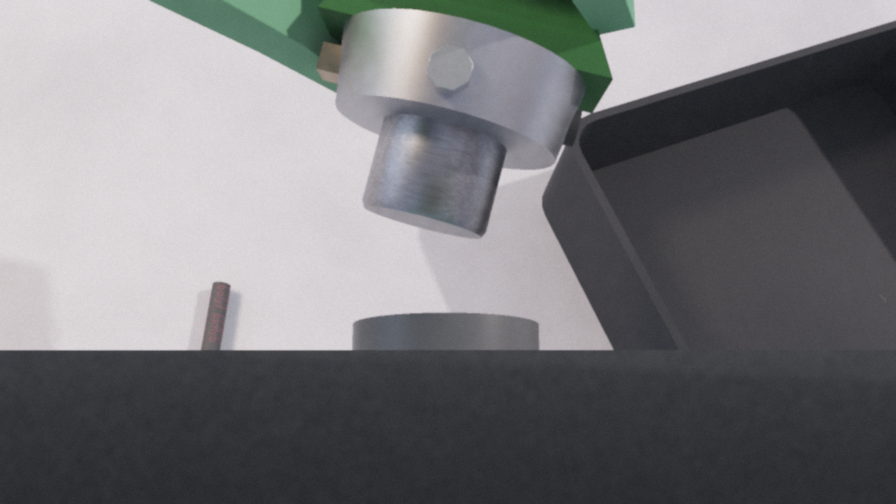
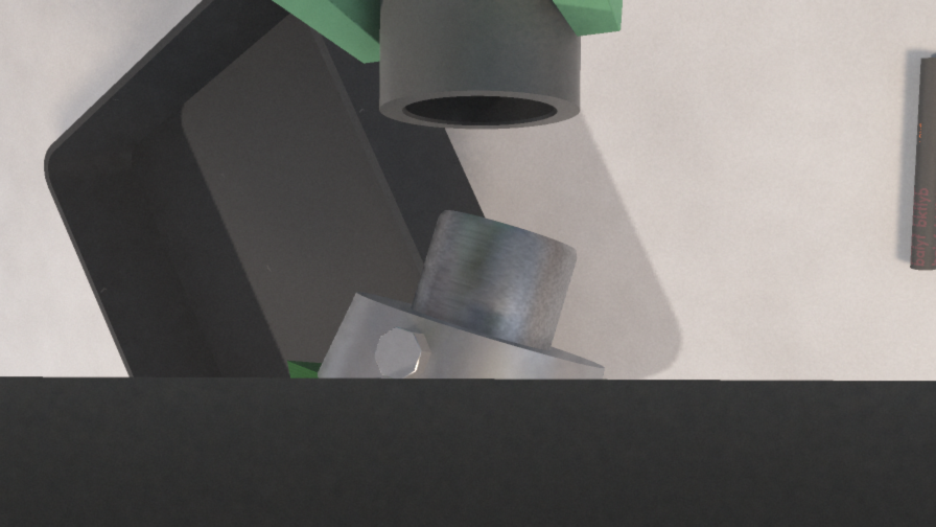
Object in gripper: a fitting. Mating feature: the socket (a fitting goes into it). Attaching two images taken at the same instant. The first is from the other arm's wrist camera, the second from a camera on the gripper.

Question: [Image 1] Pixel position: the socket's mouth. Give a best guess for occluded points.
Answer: [445, 325]
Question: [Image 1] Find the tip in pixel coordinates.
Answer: [422, 222]
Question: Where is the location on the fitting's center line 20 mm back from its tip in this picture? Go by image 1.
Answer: [450, 114]
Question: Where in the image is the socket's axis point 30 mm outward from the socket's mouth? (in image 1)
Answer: [446, 155]
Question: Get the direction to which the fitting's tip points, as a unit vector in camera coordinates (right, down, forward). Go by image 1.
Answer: [-0.25, 0.97, -0.07]
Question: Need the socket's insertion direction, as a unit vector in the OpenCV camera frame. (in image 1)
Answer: [0.00, 0.98, -0.22]
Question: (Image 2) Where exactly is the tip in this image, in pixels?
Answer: [509, 230]
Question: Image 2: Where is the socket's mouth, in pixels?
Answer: [479, 112]
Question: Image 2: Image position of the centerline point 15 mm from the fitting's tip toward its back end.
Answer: [481, 323]
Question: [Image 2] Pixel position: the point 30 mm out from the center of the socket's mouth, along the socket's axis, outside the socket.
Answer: [478, 305]
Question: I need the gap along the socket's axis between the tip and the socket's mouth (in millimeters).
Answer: 18.4
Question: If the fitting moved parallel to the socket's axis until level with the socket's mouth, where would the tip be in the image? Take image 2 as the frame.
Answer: [510, 112]
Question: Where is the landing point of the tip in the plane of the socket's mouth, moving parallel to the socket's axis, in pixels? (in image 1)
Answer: [421, 327]
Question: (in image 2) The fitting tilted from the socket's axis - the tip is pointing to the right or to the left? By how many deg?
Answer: 16.4° right
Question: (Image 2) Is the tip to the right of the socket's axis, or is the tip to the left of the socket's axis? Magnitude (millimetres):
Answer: 4.8 mm right
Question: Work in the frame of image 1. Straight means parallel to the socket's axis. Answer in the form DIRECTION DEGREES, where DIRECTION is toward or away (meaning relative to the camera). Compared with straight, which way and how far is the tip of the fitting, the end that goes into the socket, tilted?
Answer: away 8.4
